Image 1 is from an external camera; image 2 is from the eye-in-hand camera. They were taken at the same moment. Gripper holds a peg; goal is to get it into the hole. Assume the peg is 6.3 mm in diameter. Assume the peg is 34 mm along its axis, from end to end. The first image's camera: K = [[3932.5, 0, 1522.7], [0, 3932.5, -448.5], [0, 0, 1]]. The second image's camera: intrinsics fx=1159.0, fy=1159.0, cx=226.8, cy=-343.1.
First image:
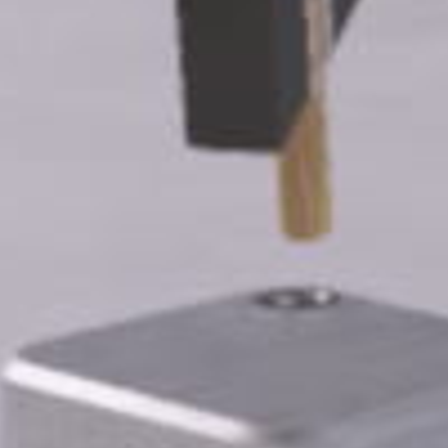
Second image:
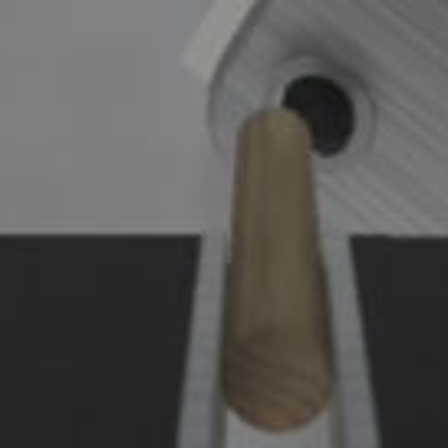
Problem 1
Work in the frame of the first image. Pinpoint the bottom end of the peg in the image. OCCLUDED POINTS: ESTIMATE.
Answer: (306, 229)
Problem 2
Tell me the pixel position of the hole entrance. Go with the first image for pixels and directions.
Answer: (297, 299)
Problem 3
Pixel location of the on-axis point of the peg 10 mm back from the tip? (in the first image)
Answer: (302, 162)
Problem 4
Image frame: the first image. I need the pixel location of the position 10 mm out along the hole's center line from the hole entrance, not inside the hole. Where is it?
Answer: (299, 221)
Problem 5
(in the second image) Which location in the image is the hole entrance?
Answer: (315, 114)
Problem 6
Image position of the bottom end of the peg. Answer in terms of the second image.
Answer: (274, 143)
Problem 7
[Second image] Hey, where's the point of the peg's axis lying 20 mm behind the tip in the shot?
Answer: (275, 258)
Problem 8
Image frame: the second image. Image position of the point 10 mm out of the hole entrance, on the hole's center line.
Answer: (279, 158)
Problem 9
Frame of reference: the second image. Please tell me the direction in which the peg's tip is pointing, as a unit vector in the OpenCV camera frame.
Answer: [0.04, 0.03, 1.00]
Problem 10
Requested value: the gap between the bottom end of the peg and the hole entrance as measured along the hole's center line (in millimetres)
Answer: 9
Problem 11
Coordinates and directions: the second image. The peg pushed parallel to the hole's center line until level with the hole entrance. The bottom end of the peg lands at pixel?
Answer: (306, 106)
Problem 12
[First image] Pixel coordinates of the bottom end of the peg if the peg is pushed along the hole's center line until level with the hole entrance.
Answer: (304, 298)
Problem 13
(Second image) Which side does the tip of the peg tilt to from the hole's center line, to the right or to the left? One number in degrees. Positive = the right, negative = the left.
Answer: -20
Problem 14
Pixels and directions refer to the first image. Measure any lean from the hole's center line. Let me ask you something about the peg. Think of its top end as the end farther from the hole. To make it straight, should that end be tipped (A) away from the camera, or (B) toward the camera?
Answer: A
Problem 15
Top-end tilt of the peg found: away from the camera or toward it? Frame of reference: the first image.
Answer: The top end is tilted 20° toward the camera.
